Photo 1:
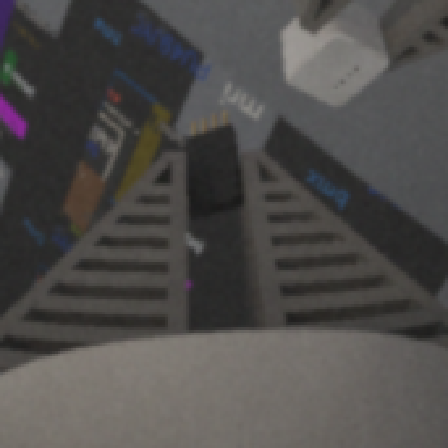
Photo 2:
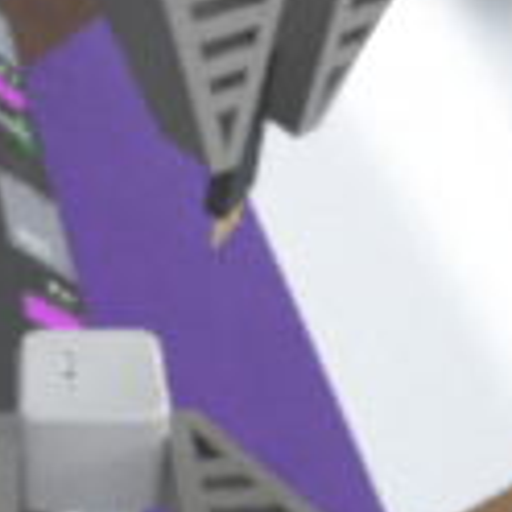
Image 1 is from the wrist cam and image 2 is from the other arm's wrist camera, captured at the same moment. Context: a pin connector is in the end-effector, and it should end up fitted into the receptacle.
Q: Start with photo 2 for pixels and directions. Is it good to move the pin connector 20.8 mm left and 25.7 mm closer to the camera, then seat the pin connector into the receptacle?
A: No. Swing the pin connector's back end 3° left and 10° farther from the camera, pivoting on its tip. Turn it 34° counterclockwise, as seen from its back end. Then make that move, and guide it straight in.
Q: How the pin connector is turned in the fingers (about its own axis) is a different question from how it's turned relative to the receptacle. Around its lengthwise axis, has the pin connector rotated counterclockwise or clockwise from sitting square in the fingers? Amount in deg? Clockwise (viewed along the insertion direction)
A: 23° counterclockwise
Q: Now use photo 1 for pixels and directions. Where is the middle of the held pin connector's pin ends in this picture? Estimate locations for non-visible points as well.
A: (209, 117)
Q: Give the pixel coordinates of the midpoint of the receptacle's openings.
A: (345, 79)
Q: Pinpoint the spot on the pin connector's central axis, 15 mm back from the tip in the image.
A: (212, 160)
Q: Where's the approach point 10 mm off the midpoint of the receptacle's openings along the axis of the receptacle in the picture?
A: (351, 109)
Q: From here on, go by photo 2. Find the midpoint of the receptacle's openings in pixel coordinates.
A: (68, 368)
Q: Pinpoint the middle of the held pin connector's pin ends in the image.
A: (224, 233)
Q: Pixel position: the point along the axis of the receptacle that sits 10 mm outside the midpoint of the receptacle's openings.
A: (69, 305)
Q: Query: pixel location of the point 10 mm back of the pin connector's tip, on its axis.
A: (233, 180)
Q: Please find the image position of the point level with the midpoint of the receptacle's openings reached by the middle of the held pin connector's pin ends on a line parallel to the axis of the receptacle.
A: (220, 277)
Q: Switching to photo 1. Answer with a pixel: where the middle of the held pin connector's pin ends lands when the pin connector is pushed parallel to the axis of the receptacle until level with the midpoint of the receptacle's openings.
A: (210, 94)
